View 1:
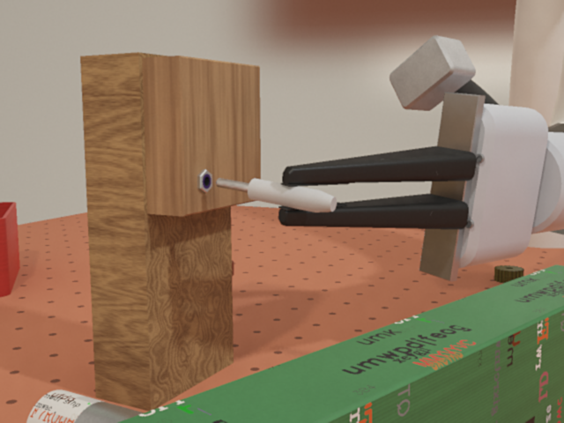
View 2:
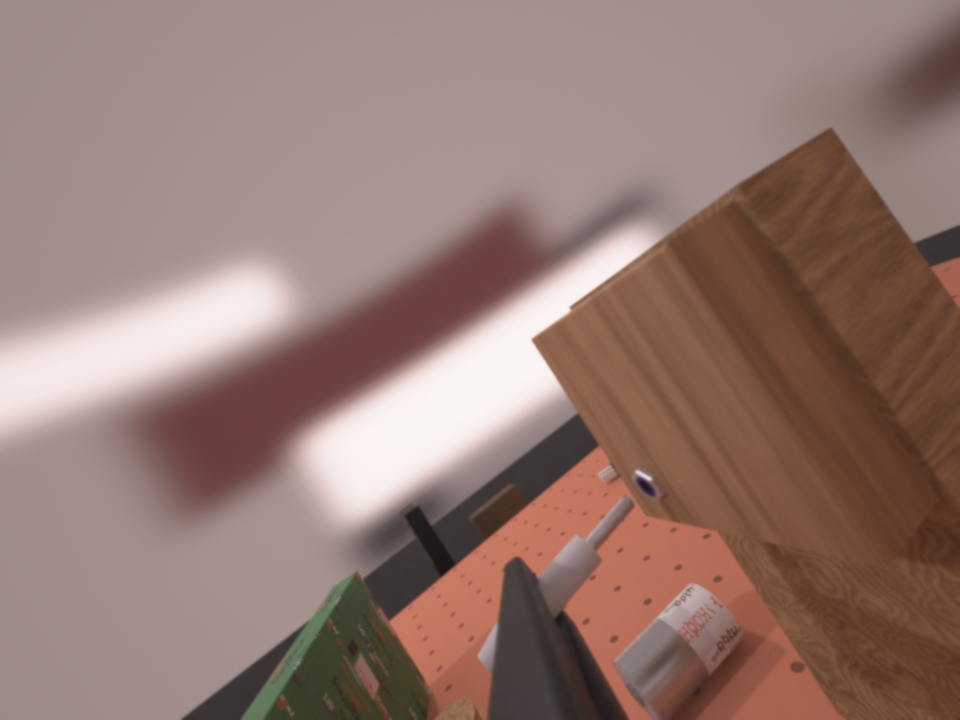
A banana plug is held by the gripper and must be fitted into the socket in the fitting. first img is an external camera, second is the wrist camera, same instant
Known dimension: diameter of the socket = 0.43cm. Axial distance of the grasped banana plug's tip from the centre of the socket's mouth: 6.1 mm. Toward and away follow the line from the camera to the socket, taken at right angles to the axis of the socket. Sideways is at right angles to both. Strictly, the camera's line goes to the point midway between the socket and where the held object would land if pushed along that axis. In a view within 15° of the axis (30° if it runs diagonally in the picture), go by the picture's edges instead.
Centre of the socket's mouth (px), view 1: (206, 181)
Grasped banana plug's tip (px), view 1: (217, 182)
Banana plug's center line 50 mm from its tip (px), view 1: (321, 202)
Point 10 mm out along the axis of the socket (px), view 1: (226, 182)
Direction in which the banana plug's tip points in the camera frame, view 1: [-0.87, -0.18, 0.46]
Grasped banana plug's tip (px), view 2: (629, 500)
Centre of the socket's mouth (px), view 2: (645, 486)
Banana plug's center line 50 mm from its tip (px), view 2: (501, 648)
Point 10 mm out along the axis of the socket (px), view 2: (621, 508)
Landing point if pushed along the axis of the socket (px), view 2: (644, 487)
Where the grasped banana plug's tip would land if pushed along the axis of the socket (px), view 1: (206, 181)

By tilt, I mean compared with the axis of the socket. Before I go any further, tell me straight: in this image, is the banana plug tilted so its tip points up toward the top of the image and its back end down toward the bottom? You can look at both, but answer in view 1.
Yes

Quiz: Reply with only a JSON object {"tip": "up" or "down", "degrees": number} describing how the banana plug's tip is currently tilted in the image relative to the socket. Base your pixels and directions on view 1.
{"tip": "up", "degrees": 7}

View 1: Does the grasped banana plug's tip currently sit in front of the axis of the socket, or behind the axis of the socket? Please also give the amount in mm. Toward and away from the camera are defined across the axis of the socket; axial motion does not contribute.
In front, 0.6 mm

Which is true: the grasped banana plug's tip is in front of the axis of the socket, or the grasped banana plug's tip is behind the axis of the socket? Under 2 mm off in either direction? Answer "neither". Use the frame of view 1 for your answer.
neither

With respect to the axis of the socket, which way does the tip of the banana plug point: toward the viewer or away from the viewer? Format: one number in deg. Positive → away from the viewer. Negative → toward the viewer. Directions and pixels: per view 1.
-1

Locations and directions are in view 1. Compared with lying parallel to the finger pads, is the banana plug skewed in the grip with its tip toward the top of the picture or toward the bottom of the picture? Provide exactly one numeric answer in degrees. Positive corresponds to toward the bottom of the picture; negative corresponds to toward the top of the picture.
0
